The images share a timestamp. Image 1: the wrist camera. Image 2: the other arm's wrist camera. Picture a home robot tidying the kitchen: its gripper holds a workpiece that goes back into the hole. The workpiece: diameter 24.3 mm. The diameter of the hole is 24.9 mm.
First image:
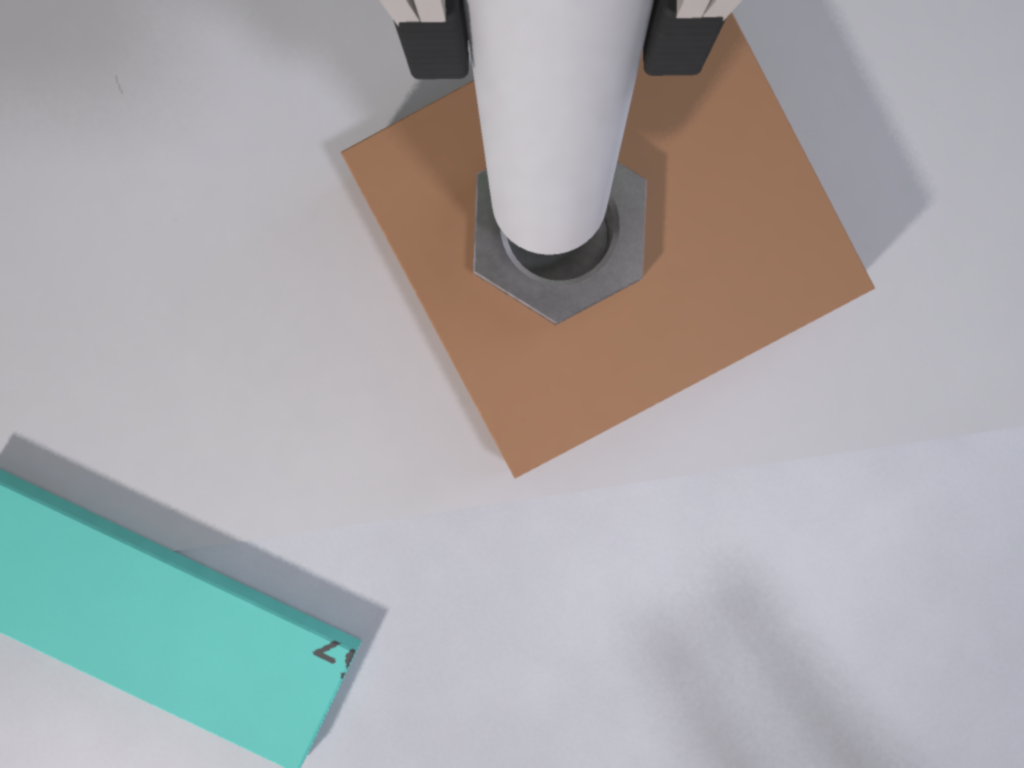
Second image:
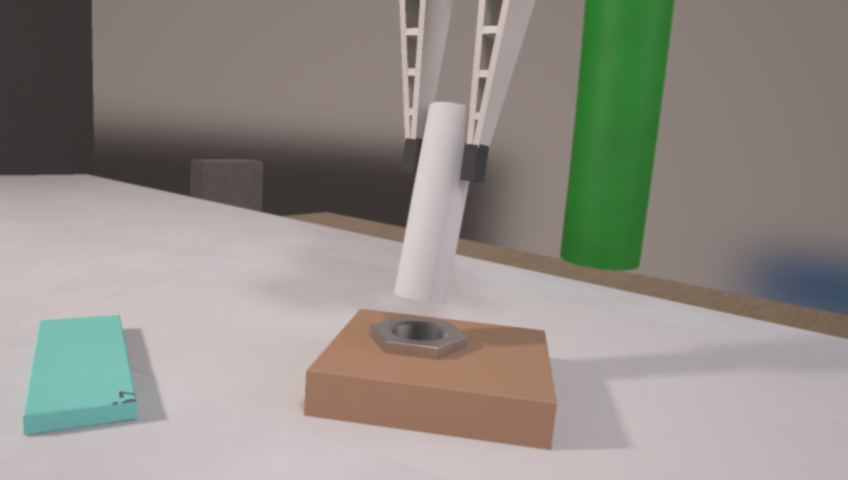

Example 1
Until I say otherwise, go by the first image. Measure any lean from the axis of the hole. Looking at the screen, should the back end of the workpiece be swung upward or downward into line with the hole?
downward

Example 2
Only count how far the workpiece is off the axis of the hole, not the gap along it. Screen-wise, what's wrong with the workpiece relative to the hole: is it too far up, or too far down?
It's too far up on the screen.

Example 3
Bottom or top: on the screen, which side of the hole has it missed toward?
top

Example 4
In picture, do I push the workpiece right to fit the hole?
Yes

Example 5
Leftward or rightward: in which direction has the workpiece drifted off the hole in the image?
Leftward
